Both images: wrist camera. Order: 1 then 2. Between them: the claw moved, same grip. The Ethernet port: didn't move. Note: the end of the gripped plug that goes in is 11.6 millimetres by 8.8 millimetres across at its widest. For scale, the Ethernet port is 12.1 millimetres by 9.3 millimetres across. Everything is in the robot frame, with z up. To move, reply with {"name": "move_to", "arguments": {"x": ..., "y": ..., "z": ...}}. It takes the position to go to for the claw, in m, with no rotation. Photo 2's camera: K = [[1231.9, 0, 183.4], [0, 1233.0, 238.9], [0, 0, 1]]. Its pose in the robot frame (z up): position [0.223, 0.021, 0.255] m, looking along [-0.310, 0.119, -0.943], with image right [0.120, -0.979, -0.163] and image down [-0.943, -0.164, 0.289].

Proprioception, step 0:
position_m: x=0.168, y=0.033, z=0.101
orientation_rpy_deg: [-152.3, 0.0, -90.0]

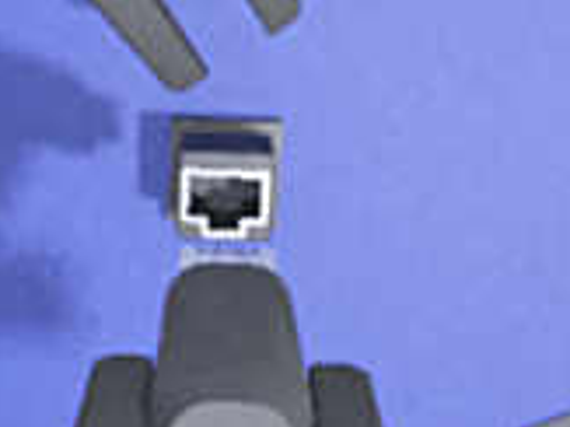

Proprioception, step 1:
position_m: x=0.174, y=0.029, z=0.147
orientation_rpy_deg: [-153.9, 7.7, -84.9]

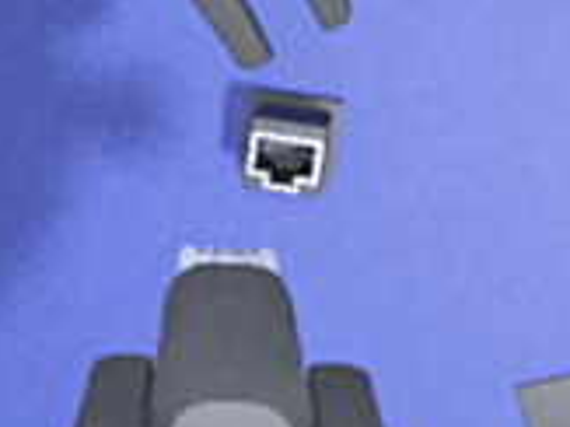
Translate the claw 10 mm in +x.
{"name": "move_to", "arguments": {"x": 0.184, "y": 0.029, "z": 0.147}}
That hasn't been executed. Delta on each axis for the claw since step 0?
x=0.006, y=-0.004, z=0.046
